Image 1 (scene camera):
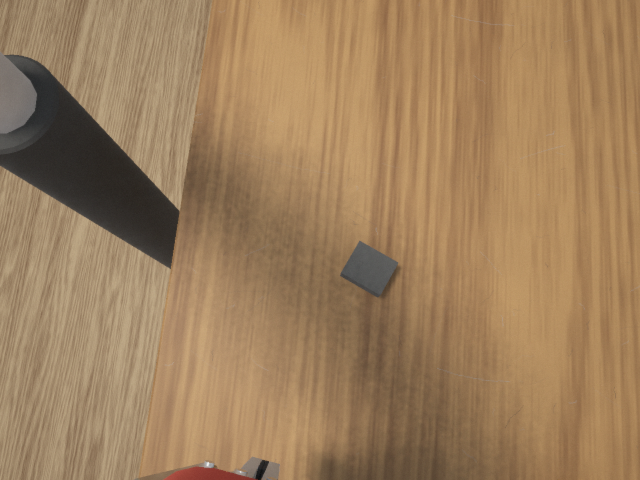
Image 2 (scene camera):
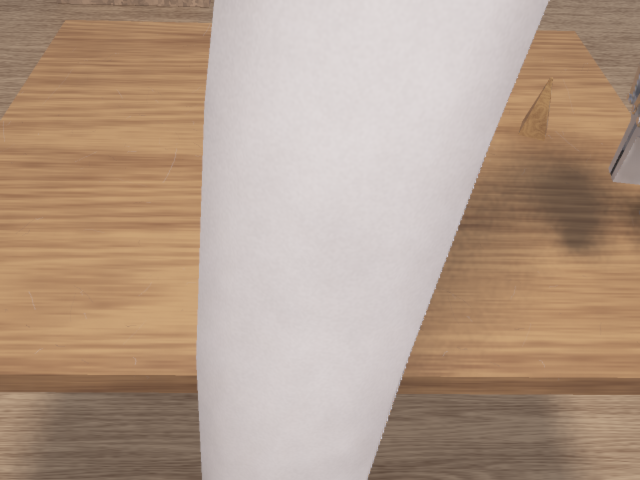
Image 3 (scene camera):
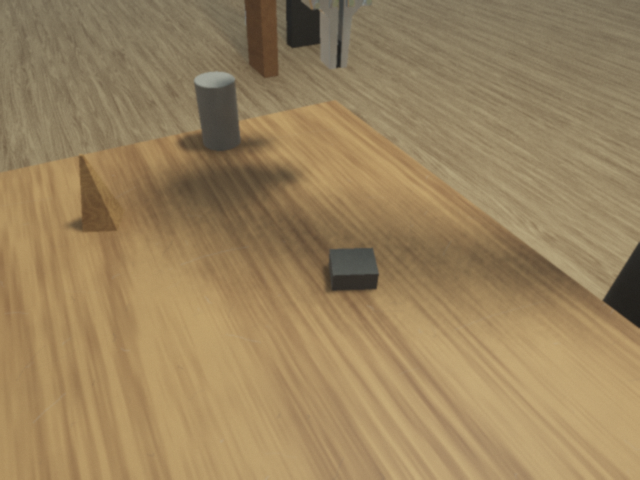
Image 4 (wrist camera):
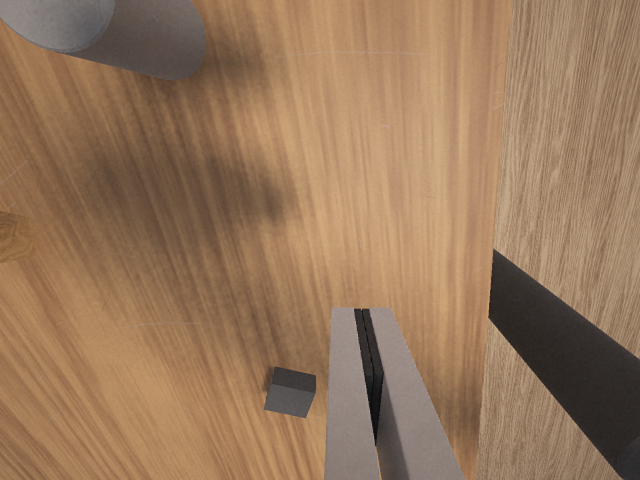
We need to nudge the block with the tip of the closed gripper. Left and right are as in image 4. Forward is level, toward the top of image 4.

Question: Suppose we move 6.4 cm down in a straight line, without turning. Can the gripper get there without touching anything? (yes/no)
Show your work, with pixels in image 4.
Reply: Path of the gripper's tip: (359, 341) to (344, 247)
Height above the table: 11.3 cm to 4.9 cm
Nothing is in the way.
Answer: yes
